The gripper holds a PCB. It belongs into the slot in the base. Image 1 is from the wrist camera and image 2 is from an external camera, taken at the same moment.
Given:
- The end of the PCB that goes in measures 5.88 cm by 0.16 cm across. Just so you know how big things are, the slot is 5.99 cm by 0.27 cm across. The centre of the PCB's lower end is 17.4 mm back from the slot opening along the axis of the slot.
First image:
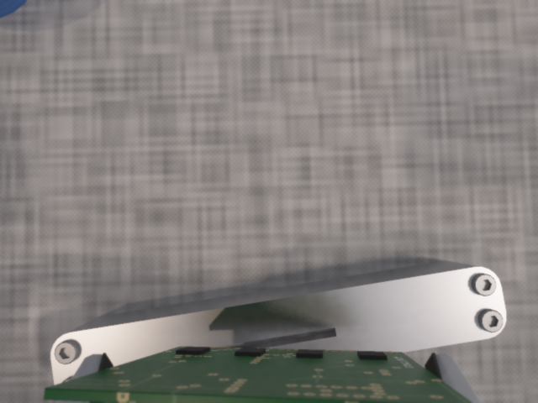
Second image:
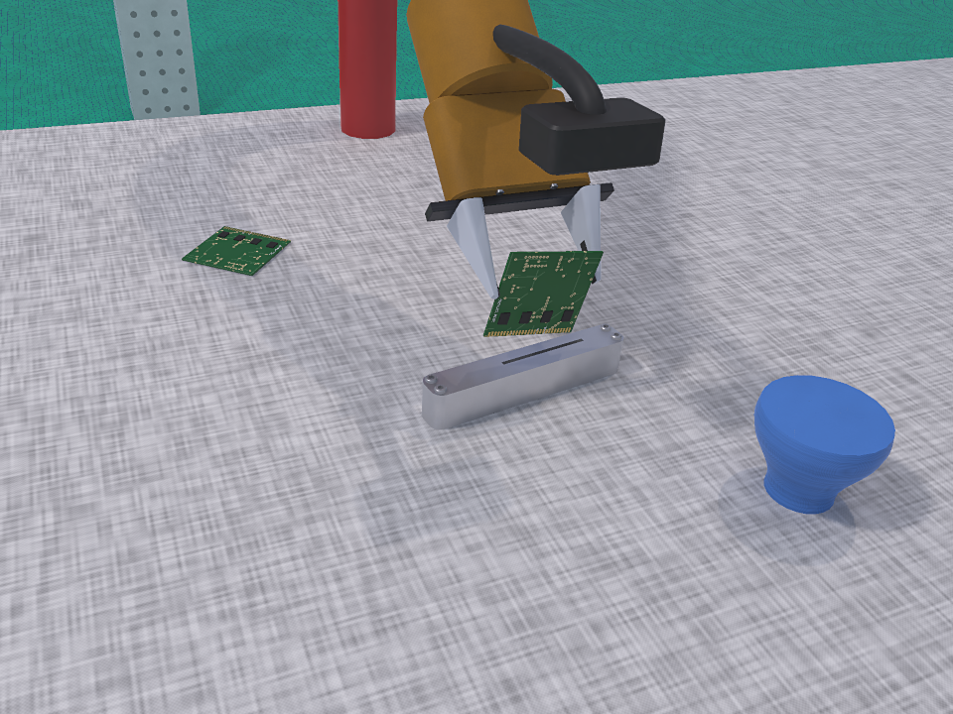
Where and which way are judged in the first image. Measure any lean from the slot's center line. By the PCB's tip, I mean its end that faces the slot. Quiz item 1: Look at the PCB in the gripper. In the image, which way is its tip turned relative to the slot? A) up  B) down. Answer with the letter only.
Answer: B
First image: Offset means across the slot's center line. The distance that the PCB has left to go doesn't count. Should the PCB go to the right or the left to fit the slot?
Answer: It should go to the left.
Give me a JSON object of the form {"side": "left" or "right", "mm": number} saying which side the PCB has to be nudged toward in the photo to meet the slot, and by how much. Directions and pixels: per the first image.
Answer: {"side": "left", "mm": 14.1}
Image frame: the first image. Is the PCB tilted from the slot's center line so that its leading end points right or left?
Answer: right
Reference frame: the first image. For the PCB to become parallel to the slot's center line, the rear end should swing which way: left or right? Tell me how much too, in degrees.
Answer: right, 7.6 degrees
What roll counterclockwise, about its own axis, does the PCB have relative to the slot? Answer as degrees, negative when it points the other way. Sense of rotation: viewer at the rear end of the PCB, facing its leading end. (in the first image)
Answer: -9.1
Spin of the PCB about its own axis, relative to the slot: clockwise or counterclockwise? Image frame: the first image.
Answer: clockwise
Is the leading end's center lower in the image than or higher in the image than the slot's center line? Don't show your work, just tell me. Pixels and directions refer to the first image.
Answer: higher
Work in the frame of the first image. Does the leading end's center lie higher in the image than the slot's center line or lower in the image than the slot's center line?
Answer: higher
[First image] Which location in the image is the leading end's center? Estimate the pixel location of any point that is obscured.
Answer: [287, 352]
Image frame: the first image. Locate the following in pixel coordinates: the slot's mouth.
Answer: [238, 347]
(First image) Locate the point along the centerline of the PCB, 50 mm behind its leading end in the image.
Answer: [257, 388]
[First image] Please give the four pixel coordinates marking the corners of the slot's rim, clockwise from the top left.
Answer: [140, 359], [335, 327], [336, 336], [141, 368]
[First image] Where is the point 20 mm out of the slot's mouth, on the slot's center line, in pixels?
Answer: [233, 368]
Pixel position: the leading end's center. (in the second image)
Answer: [527, 334]
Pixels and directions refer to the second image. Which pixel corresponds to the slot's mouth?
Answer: [543, 351]
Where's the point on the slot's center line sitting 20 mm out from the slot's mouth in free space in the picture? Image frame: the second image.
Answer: [547, 323]
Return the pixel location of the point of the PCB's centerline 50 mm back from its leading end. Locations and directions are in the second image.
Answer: [552, 266]
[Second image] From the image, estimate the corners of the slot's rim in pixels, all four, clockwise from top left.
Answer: [501, 362], [581, 338], [583, 340], [503, 364]
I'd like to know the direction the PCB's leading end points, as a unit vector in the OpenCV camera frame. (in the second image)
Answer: [-0.24, 0.74, 0.63]
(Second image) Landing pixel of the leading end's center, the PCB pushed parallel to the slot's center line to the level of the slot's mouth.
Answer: [525, 358]
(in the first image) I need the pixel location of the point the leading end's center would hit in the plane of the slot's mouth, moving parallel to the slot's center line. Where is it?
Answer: [285, 335]
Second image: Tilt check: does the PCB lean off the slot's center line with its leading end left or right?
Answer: left
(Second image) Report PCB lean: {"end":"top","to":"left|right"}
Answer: {"end":"top","to":"right"}
